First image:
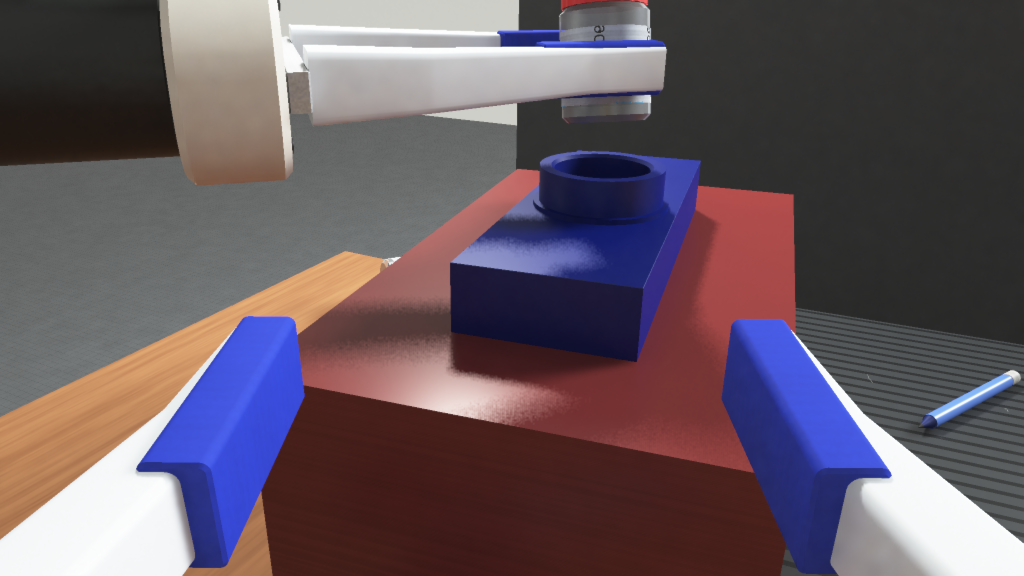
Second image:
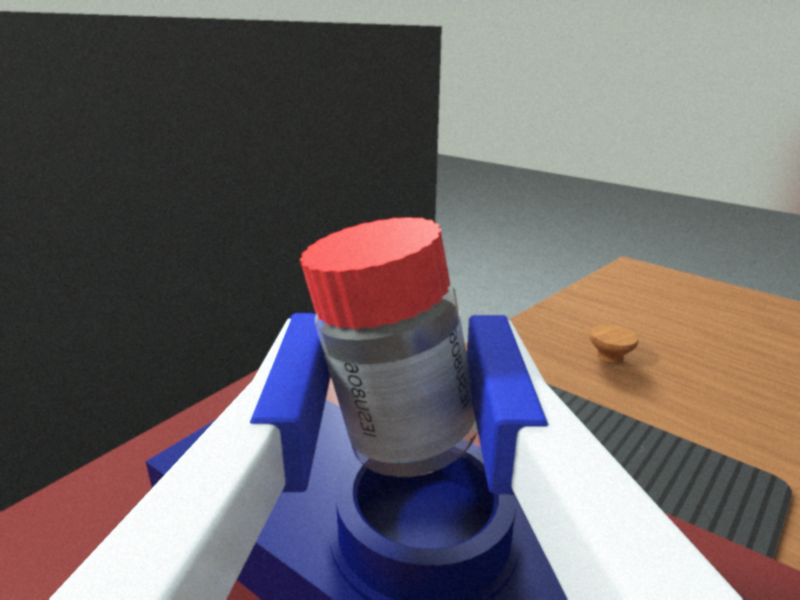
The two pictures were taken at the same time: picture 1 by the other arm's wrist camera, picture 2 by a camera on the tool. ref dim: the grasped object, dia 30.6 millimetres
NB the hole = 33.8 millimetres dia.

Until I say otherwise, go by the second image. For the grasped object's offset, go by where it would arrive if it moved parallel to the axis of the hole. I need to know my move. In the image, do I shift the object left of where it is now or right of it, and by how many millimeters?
Right of it, 3 mm
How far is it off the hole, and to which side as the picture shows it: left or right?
3 mm to the left
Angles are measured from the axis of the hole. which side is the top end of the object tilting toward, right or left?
left
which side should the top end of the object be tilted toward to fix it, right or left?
right
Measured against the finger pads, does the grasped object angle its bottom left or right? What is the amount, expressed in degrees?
12° right
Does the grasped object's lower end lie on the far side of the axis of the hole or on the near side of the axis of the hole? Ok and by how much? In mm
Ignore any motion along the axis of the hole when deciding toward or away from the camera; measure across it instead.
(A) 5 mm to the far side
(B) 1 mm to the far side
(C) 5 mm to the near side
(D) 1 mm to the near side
B
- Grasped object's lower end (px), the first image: (606, 121)
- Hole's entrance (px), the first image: (602, 165)
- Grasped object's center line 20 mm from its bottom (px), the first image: (605, 62)
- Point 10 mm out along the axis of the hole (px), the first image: (604, 137)
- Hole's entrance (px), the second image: (425, 488)
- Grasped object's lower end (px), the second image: (416, 436)
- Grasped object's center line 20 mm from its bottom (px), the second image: (399, 365)
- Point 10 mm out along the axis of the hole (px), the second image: (426, 456)
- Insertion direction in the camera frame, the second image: [0.00, 0.91, 0.41]
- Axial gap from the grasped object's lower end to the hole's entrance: 15 mm
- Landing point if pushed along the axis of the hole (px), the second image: (415, 484)
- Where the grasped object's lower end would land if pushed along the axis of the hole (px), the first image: (603, 163)
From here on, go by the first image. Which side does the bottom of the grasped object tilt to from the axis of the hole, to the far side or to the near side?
Near side
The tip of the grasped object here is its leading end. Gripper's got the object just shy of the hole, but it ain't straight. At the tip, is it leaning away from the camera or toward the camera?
Toward
